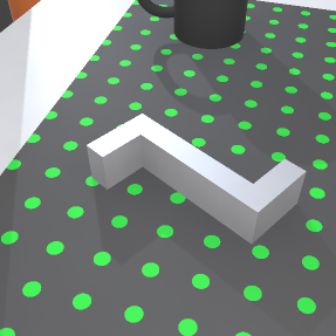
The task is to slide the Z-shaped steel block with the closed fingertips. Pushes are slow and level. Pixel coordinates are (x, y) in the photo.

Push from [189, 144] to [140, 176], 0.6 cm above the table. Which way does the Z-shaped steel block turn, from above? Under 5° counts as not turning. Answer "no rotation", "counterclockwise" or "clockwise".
counterclockwise
